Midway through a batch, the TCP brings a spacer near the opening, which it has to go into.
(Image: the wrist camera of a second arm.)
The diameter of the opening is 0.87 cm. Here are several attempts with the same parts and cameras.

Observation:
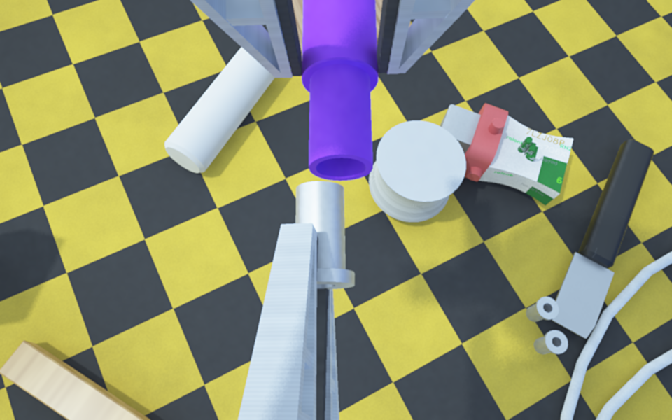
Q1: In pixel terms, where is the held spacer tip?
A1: [320, 188]
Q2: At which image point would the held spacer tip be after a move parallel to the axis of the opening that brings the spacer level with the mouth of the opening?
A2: [320, 164]
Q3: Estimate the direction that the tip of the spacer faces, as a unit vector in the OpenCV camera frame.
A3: [-0.01, -0.97, 0.26]
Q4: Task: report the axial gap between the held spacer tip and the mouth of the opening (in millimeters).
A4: 4 mm

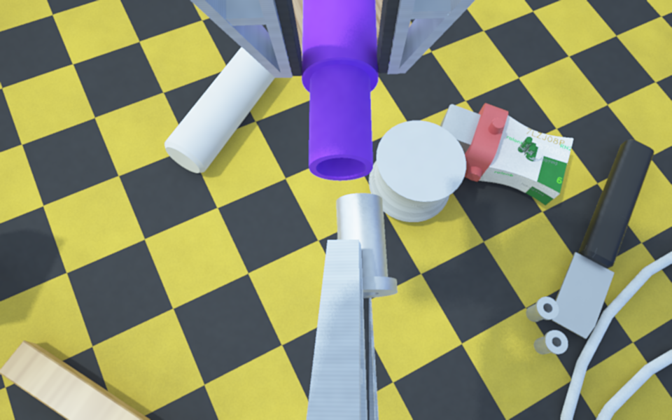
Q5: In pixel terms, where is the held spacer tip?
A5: [359, 200]
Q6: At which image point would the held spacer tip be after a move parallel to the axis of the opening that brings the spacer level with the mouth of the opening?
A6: [358, 173]
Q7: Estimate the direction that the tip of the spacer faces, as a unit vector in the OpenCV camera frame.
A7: [-0.04, -0.96, 0.29]
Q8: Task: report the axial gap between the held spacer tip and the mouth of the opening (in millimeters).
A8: 5 mm

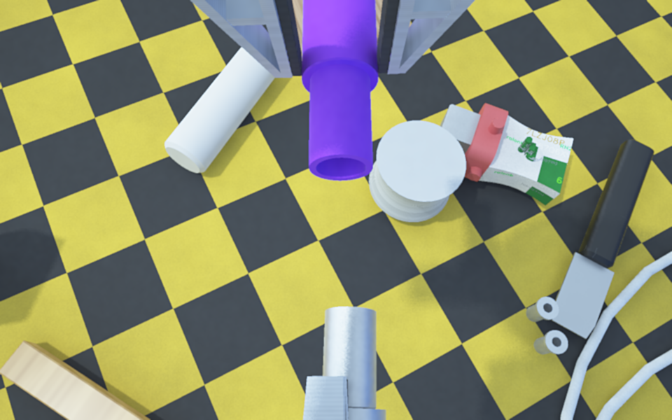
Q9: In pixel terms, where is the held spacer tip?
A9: [350, 311]
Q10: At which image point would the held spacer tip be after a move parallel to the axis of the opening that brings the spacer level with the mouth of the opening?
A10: [348, 167]
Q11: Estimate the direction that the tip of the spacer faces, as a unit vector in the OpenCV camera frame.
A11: [0.03, -0.93, 0.37]
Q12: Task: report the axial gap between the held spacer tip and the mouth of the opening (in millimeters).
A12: 25 mm

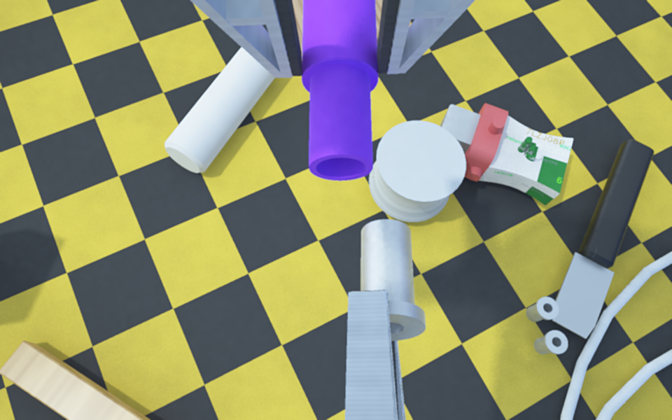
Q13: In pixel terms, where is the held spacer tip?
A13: [385, 232]
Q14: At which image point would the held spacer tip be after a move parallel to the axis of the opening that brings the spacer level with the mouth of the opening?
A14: [383, 164]
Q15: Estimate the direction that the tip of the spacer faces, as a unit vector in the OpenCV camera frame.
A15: [0.03, -0.83, 0.55]
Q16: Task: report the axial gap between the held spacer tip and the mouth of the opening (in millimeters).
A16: 12 mm

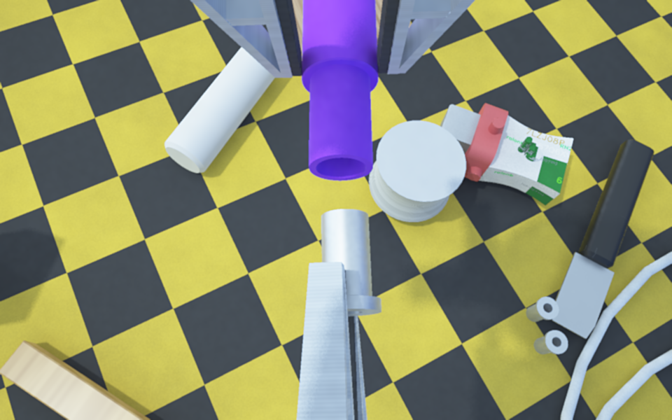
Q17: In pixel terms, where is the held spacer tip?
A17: [344, 216]
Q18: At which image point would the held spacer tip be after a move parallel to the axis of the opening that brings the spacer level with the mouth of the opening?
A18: [344, 171]
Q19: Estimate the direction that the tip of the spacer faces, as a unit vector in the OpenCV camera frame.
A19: [-0.03, -0.95, 0.30]
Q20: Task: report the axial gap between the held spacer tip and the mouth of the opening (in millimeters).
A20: 8 mm

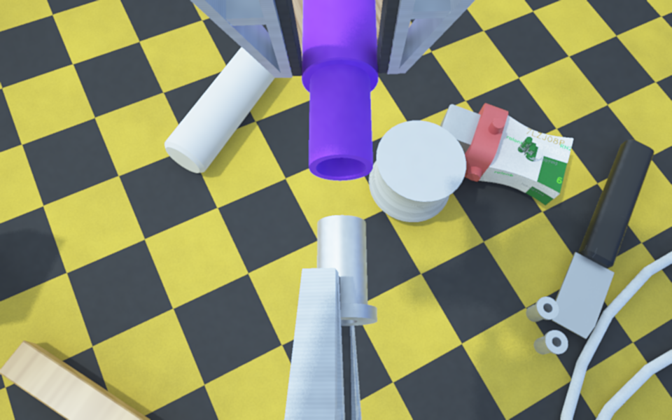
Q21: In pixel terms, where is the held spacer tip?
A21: [341, 223]
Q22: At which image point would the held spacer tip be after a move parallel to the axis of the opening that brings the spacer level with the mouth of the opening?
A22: [340, 168]
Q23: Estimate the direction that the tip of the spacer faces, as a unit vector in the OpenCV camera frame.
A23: [-0.01, -0.94, 0.33]
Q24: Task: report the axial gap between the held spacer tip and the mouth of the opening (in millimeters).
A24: 10 mm
